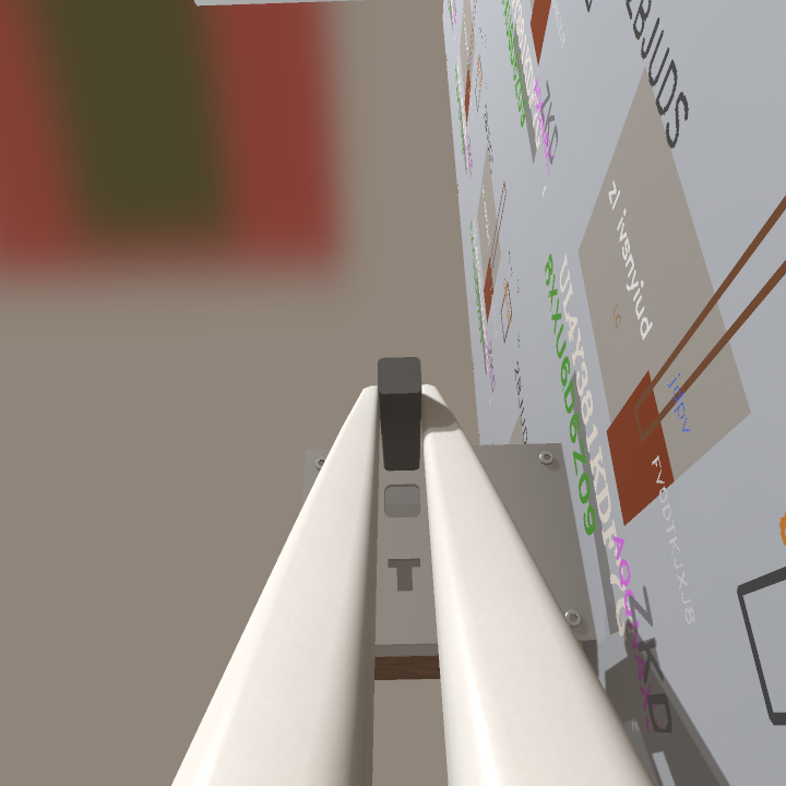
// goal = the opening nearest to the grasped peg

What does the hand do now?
It's lined up and straight, so guide it straight in.
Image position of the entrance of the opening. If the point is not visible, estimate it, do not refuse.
(402,500)
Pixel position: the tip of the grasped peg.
(401,454)
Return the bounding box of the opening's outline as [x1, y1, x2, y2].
[384, 483, 421, 517]
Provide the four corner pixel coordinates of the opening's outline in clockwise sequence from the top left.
(384,484), (419,483), (421,516), (385,517)
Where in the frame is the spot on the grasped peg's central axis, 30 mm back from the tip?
(399,392)
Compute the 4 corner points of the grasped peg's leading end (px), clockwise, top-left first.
(383,439), (418,438), (420,470), (383,471)
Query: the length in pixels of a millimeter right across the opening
3.3
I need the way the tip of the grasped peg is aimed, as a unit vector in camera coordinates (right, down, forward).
[0.02, 0.54, 0.84]
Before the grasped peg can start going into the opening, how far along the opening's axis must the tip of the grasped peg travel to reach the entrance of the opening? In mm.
30.3 mm
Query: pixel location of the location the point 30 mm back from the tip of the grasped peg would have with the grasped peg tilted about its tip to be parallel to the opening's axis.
(399,392)
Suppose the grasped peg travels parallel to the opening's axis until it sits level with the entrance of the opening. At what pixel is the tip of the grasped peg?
(402,500)
